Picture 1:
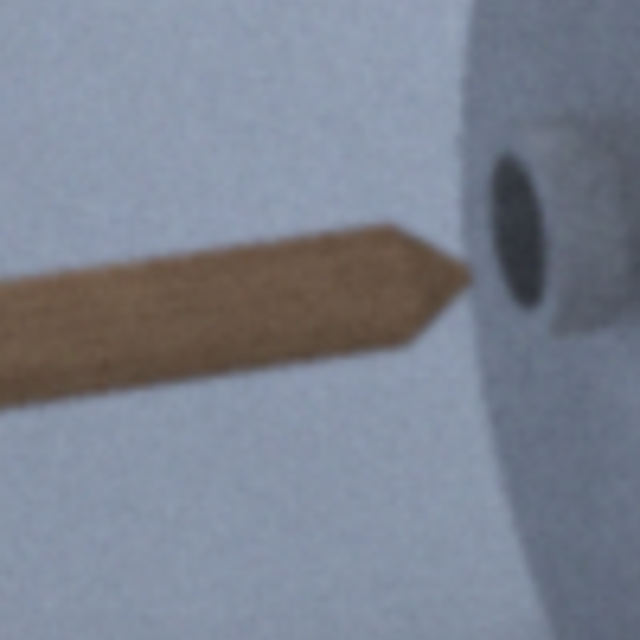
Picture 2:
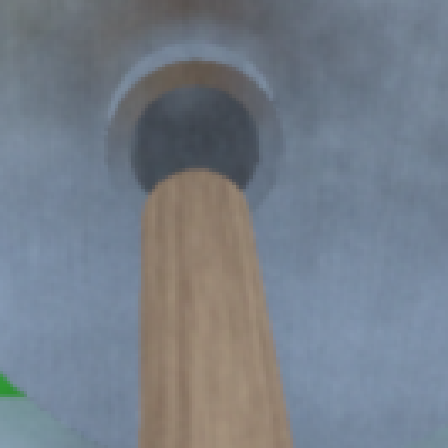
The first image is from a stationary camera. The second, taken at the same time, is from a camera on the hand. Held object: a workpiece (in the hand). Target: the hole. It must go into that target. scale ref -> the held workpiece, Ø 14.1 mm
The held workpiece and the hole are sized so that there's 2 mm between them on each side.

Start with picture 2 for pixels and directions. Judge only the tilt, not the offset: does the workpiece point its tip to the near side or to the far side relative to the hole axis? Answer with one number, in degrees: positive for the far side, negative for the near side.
0
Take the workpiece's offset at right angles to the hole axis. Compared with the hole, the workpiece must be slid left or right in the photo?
Right
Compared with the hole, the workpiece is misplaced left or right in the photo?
Left
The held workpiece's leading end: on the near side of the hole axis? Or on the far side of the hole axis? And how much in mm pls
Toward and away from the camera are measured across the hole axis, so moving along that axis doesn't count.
4 mm to the far side
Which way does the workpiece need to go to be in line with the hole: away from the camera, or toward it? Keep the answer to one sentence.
It needs to go toward the camera.
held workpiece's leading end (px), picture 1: (467, 274)
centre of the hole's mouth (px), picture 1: (518, 231)
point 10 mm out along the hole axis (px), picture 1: (433, 244)
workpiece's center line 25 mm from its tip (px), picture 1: (254, 306)
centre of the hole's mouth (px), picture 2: (194, 151)
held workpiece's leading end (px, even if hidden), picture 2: (193, 197)
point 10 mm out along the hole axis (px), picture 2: (197, 178)
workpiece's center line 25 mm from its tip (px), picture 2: (200, 280)
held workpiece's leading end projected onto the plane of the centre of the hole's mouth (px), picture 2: (192, 180)
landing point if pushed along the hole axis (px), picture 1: (518, 266)
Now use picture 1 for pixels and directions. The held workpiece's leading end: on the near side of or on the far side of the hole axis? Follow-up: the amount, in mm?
2 mm to the far side
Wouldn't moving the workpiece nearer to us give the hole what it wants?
Yes
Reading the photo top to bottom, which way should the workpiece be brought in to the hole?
Toward the top
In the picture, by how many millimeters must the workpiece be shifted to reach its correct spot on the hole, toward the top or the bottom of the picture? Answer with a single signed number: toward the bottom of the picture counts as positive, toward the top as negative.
-4 mm
